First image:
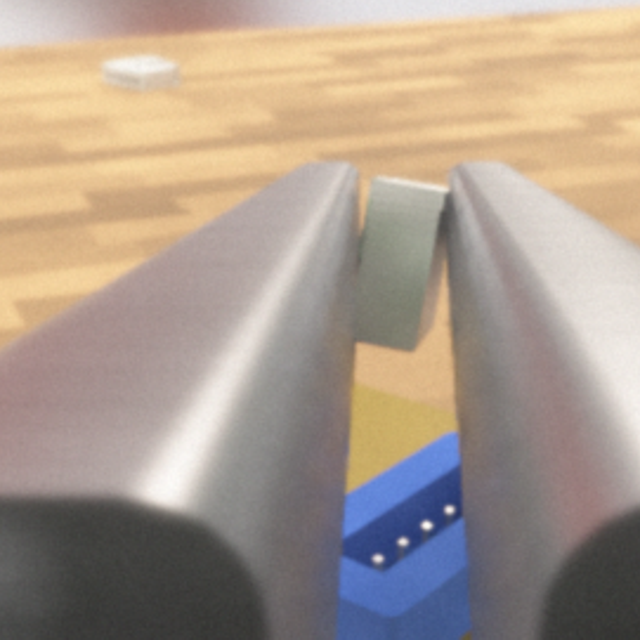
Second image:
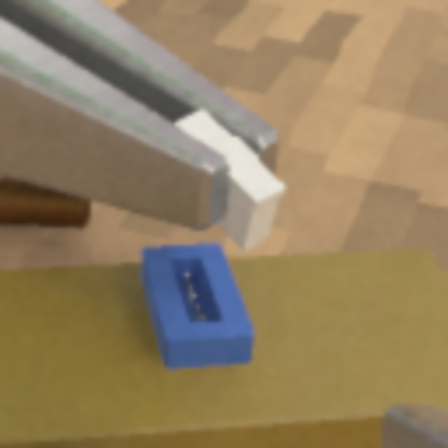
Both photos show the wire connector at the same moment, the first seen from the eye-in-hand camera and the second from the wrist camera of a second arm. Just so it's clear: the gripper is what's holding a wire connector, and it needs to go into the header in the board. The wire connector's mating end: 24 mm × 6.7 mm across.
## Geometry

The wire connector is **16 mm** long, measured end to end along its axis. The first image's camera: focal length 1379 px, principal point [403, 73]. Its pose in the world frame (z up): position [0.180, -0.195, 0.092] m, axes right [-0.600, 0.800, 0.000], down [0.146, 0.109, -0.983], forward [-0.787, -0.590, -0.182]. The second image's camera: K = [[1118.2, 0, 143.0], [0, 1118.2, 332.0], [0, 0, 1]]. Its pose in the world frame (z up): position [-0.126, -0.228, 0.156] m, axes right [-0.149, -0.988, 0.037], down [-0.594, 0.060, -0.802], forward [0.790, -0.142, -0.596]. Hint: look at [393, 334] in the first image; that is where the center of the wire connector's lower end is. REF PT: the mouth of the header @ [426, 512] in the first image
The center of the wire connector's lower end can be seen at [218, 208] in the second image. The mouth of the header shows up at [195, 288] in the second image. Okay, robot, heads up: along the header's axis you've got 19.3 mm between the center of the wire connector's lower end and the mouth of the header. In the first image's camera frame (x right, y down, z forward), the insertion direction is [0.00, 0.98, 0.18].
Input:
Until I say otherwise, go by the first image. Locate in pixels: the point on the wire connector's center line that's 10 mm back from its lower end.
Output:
[410, 240]
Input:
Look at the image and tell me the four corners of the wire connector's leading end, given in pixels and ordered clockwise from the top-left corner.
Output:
[346, 340], [375, 318], [433, 329], [414, 354]
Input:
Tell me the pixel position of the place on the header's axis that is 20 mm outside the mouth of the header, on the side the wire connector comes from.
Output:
[427, 333]
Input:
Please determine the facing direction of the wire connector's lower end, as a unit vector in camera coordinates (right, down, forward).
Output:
[-0.18, 0.98, -0.07]
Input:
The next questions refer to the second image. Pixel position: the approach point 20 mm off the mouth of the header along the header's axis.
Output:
[201, 209]
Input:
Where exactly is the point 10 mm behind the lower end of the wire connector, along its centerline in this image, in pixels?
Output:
[225, 175]
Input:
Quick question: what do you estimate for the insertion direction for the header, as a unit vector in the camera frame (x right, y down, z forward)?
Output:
[-0.04, 0.80, 0.60]
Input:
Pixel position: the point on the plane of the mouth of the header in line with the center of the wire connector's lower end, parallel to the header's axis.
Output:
[211, 285]
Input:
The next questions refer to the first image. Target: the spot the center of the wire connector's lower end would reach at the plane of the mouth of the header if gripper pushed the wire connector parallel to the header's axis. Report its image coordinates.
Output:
[393, 505]
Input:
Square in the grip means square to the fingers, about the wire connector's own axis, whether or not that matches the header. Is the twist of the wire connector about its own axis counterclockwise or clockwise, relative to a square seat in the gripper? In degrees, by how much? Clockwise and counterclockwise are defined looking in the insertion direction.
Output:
5.7° clockwise
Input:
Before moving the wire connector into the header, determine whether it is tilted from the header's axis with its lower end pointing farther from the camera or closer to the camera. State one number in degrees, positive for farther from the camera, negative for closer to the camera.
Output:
-14.5
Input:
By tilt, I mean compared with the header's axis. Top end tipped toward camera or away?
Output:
away
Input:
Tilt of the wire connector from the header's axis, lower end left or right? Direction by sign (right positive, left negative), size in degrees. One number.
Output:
-10.2
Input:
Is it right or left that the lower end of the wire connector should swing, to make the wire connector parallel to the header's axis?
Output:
Right
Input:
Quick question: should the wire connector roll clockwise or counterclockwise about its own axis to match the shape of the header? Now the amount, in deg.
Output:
29.9° clockwise
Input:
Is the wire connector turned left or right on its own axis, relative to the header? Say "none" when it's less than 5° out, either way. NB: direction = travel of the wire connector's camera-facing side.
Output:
Right
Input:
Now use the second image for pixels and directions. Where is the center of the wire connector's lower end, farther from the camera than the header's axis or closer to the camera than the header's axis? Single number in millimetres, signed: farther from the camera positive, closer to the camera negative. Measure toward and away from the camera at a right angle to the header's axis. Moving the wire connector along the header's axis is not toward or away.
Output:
1.8
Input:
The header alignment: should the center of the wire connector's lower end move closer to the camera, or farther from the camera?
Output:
Closer
